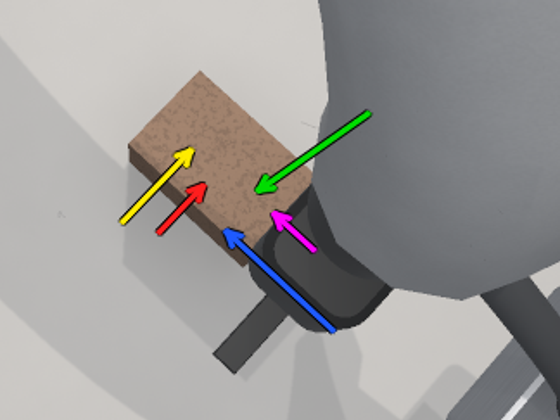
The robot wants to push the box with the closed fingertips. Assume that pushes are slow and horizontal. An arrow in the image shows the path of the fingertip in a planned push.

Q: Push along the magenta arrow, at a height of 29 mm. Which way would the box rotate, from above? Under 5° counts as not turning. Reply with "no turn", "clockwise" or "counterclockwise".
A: no turn
